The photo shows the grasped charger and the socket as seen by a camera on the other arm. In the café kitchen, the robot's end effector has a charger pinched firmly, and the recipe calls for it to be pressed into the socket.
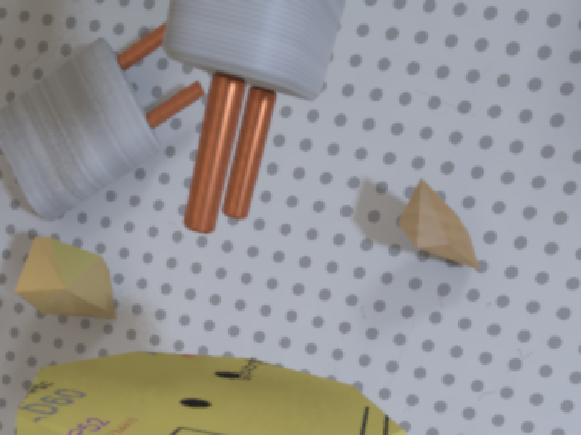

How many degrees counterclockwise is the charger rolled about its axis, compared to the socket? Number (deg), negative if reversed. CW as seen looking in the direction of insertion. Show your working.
Across its tip, its midline runs from (204, 219) to (231, 227)
Matched to the socket, that would run from (204, 219) to (230, 227)
So it's rolled about 0°
Final answer: 0
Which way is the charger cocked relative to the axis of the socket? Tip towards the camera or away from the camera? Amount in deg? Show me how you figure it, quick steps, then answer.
If it were straight, the charger would be seen about 88° from end-on
It's seen about 81° from end-on
Its back end leans 88 - 81 = 7° towards the camera, so its tip points away from the camera
Final answer: 7 deg away
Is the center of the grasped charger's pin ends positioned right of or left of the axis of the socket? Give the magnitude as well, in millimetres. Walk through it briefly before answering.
Tip at (217, 223), socket at (212, 387)
Gap along the axis ≈ 25.3 mm
Pushed straight in, it lands at (202, 388)
Its miss has a component of 10.3 px left
Scale that way ≈ 6.13 px/mm
Offset = 10.3 / 6.13 = 1.7 mm
Final answer: 1.7 mm left
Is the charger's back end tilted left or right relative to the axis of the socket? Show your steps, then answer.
Tip at (217, 223)
20 mm back along its center line: (252, 65)
If it were straight, that would be at (232, 64)
The difference has a component of 20.1 px right
At about 7.54 px/mm, that's 20.1 / 7.54 = 2.7 mm
Its back end leans asin(2.7 / 20) = 8° that way, so its tip points left
Final answer: right
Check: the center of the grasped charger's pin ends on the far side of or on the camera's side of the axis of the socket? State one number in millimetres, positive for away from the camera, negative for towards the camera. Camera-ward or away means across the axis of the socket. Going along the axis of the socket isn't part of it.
-1.2
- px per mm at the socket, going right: 6.1
